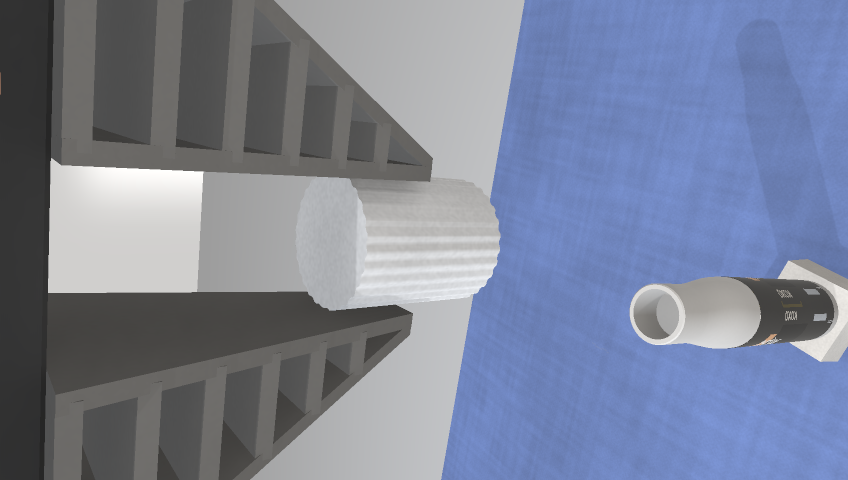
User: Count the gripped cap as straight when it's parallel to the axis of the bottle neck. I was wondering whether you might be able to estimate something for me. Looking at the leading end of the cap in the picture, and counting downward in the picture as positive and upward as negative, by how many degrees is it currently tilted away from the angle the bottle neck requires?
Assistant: -4°
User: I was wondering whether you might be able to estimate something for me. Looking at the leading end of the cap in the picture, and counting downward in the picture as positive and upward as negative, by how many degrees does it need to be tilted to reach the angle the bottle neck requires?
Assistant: +4°
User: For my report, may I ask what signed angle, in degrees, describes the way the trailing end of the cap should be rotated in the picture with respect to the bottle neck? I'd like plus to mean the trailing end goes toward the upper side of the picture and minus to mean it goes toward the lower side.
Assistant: +4°
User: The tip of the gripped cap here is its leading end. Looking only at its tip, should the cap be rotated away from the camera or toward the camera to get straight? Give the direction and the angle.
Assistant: Toward the camera, 3°
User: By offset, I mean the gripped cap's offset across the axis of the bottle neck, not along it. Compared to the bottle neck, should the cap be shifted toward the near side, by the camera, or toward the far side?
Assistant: Toward the far side, 6.2 mm.
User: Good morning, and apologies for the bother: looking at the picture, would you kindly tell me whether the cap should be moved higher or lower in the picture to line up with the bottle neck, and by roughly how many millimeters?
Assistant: Lower, by 15.4 mm
